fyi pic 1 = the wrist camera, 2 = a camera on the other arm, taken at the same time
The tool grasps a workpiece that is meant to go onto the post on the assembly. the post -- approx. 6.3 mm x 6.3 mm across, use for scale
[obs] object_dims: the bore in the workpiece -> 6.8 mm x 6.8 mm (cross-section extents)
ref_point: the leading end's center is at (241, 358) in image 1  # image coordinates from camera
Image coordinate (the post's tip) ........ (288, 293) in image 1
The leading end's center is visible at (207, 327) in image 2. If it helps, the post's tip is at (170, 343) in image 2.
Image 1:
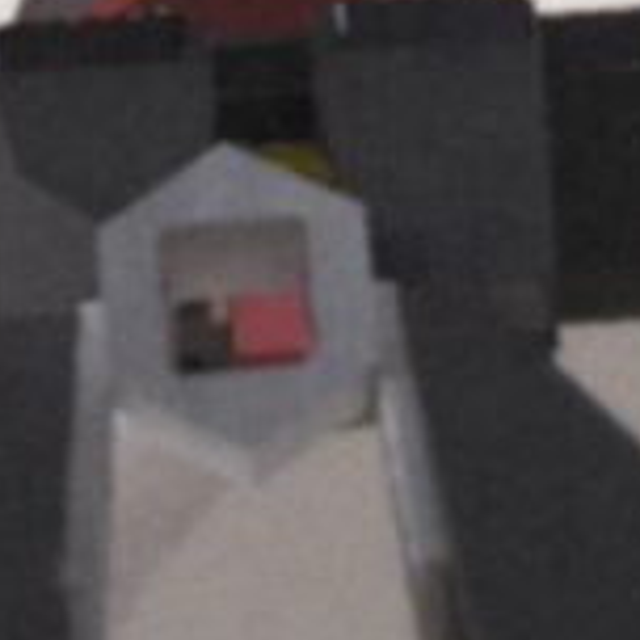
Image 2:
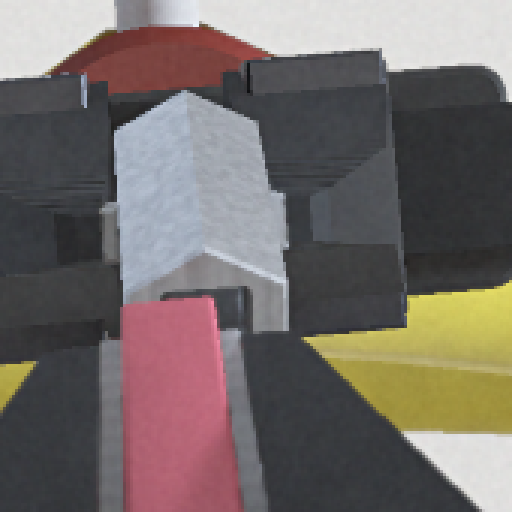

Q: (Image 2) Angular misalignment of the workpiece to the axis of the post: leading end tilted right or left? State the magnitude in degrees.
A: 0°
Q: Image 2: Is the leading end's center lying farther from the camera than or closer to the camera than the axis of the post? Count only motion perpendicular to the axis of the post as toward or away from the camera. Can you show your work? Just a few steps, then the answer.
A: Leading end at (207, 327), post at (170, 343)
Gap along the axis ≈ 8.6 mm
Pushed straight on, it lands at (213, 373)
Its miss has a component of 34.8 px farther from the camera
Scale that way ≈ 13.54 px/mm
Offset = 34.8 / 13.54 = 2.6 mm
Final answer: Farther
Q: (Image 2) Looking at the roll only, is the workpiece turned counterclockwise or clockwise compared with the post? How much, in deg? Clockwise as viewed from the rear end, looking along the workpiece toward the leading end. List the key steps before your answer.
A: Across its leading end, its midline runs from (125, 333) to (288, 322)
Matched to the post, that would run from (126, 335) to (288, 320)
So it's rolled about 1° counterclockwise
Final answer: Counterclockwise, 1°
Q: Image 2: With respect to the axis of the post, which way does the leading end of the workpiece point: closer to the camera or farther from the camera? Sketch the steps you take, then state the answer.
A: Leading end at (207, 327)
20 mm back along its center line: (190, 190)
If it were straight, that would be at (195, 238)
The difference has a component of 50.8 px closer to the camera
At about 11.52 px/mm, that's 50.8 / 11.52 = 4.4 mm
Its rear end leans asin(4.4 / 20) = 13° that way, so its leading end points farther from the camera
Final answer: Farther
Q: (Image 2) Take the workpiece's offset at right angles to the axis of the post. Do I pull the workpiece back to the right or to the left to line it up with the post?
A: left
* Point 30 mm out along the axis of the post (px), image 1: (299, 350)
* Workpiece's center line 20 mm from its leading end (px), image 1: (237, 308)
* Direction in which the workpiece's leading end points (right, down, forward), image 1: [-0.01, 0.26, 0.96]
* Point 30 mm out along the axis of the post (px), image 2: (159, 207)
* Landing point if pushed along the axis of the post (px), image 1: (241, 341)
